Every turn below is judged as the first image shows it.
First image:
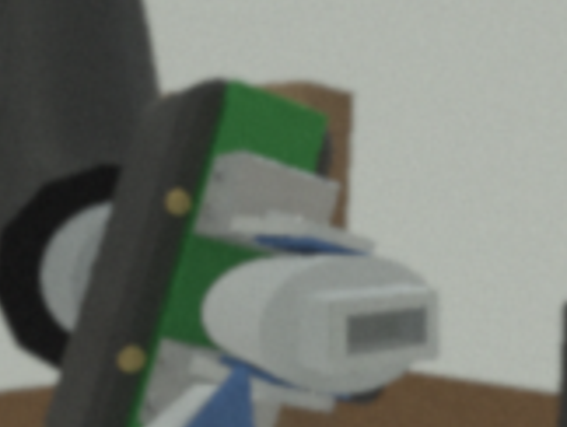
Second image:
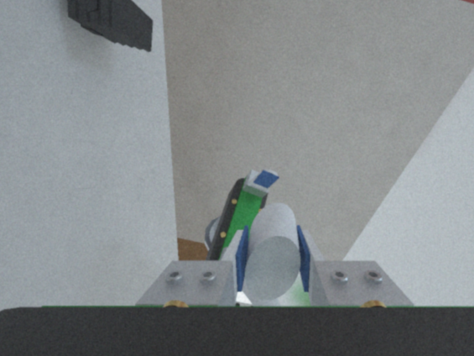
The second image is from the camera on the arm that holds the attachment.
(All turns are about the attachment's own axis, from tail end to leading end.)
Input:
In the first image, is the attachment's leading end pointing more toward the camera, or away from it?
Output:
Toward
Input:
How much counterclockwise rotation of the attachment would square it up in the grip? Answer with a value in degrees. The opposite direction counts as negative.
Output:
-18
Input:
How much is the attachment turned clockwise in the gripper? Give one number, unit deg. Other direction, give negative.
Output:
-18
